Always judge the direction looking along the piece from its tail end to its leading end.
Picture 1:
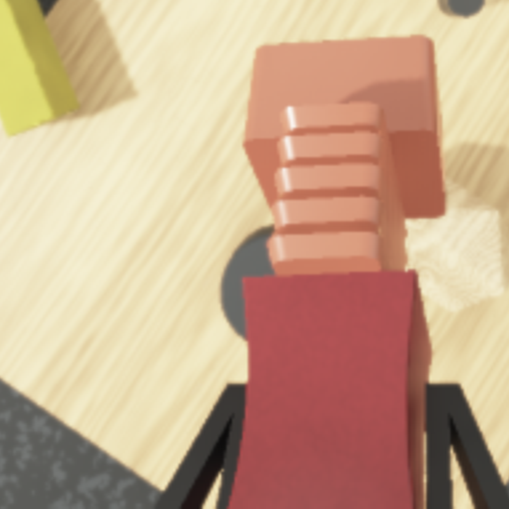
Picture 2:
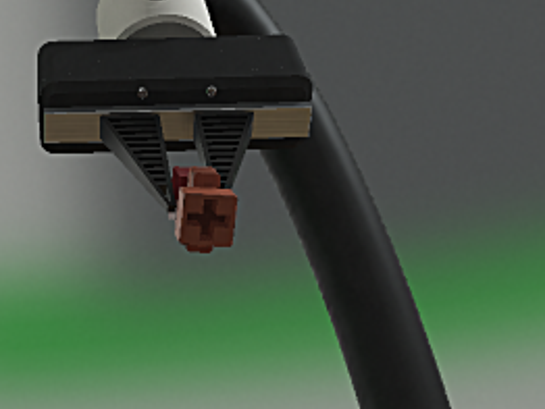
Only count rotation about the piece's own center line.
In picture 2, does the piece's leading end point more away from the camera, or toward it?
toward
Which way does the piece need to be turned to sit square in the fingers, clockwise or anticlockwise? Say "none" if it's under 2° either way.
clockwise
